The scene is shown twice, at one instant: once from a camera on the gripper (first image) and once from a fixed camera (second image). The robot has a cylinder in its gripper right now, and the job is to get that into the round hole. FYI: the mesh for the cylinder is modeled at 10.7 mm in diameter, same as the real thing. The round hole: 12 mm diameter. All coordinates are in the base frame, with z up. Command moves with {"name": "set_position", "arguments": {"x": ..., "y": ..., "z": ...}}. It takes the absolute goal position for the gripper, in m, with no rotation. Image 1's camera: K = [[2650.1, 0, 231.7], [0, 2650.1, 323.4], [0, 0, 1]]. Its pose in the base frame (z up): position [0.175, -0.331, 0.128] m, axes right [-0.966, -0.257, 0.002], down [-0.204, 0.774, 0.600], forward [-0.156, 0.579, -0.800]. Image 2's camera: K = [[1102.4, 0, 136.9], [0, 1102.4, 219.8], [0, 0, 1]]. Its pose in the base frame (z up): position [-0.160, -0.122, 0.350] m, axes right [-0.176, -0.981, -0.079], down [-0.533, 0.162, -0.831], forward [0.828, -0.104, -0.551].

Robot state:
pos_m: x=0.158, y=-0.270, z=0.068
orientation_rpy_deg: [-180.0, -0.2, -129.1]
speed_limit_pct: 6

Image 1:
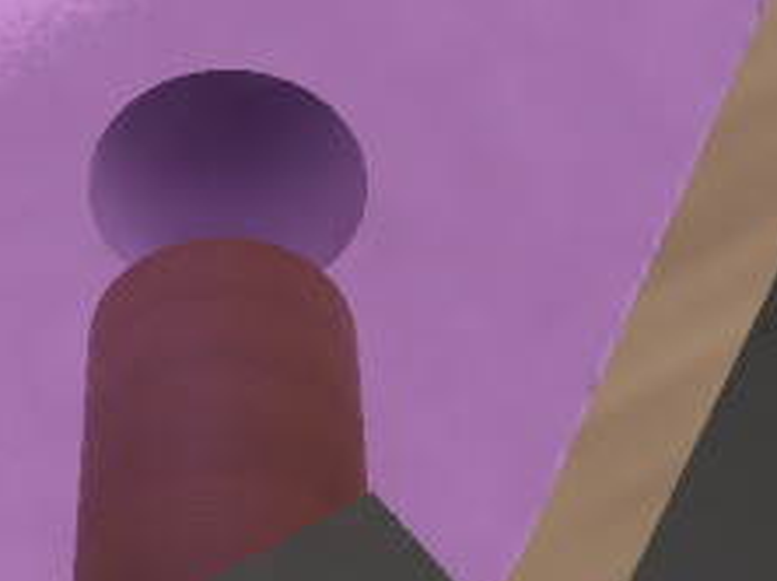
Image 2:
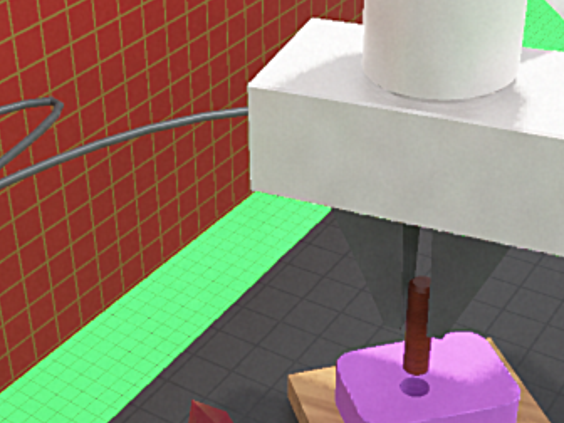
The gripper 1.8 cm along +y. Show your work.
Now at x=0.158, y=-0.270, z=0.068
Move by x=0.000, y=0.018, z=0.000
x: 0.158 + 0.000 = 0.158
y: -0.270 + 0.018 = -0.252
z: 0.068 + 0.000 = 0.068
=> {"name": "set_position", "arguments": {"x": 0.158, "y": -0.252, "z": 0.068}}
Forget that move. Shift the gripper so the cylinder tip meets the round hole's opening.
{"name": "set_position", "arguments": {"x": 0.158, "y": -0.270, "z": 0.059}}
